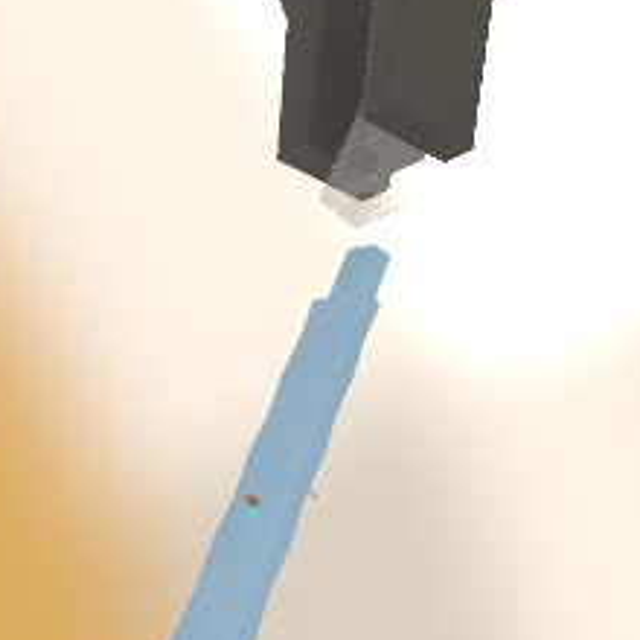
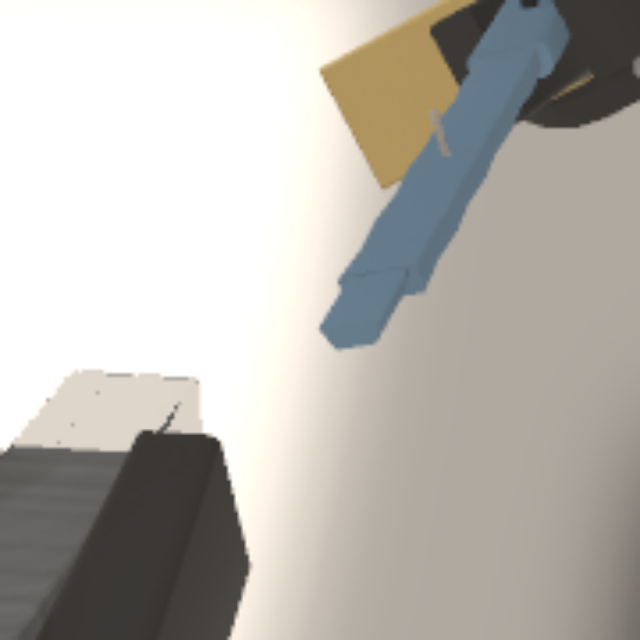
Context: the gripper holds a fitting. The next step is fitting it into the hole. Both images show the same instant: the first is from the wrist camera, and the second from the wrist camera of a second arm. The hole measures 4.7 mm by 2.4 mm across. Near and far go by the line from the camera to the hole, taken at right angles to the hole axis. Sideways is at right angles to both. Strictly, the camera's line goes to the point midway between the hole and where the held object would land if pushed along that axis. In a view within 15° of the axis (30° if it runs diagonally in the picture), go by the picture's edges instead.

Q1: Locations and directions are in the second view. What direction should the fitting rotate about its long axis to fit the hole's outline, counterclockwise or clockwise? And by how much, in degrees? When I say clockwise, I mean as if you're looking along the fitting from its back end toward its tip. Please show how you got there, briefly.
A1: Across its tip, its midline runs from (321, 340) to (383, 330)
Matched to the hole, that would run from (320, 333) to (384, 337)
So it's rolled about 14° clockwise
So: 14 deg counterclockwise
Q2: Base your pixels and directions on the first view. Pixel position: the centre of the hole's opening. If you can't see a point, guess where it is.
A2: (362, 204)
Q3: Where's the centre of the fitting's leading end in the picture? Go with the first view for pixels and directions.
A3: (366, 253)
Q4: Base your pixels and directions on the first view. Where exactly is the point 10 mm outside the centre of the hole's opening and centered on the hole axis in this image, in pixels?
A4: (330, 281)
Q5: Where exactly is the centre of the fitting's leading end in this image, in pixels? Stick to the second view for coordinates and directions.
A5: (352, 335)
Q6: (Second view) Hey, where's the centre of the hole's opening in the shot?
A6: (139, 408)
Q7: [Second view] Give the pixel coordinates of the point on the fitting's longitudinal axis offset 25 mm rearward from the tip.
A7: (461, 148)
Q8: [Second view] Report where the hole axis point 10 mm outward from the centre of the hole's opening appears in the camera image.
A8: (213, 308)
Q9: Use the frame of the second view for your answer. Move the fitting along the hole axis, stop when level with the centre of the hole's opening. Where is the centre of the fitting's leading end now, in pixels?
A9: (281, 456)
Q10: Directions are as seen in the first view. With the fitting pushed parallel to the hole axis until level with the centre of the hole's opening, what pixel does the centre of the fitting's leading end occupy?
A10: (403, 159)
